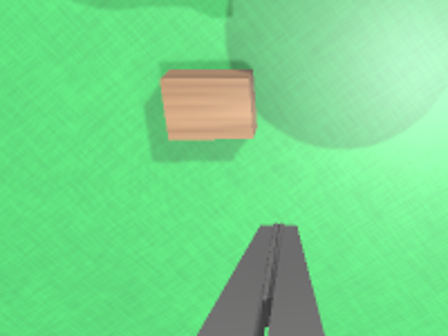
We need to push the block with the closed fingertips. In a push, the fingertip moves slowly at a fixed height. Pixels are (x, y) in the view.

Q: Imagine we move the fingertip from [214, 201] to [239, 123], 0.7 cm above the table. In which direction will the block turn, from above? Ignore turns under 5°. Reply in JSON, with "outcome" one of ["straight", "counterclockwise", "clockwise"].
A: {"outcome": "counterclockwise"}

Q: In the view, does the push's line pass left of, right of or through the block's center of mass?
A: Right of it

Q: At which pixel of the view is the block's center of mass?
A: [211, 104]
